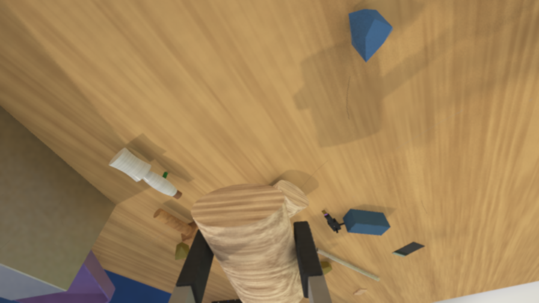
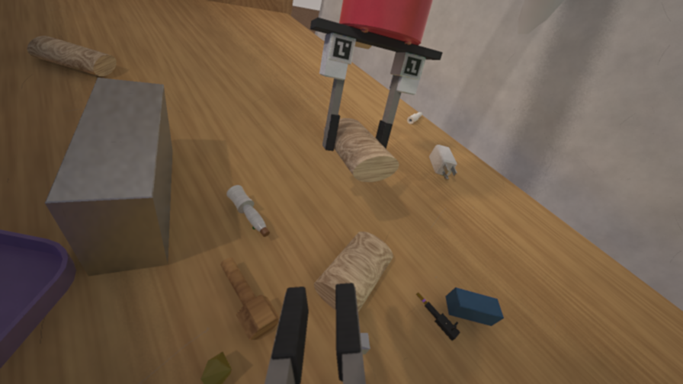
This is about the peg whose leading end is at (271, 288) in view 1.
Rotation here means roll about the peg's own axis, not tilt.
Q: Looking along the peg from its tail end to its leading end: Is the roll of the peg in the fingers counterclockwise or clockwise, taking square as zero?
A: Clockwise
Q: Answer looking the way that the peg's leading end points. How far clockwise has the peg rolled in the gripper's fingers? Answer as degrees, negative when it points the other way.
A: 8
